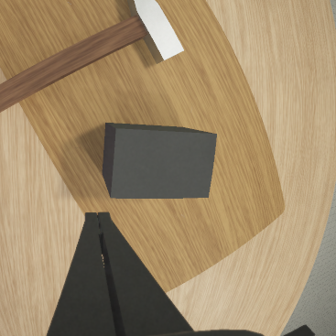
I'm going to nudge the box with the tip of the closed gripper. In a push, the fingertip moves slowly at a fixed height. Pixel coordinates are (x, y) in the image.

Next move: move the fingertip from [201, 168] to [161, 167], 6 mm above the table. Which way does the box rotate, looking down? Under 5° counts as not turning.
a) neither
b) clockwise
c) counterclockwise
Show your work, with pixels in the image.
In the image, it goes mostly left.
The center of mass is at [153, 156]. Projected to the push's height, it's at [144, 151].
The push's line passes below the center of mass.
Pushing left, below the center of mass, turns it clockwise.
Answer: b
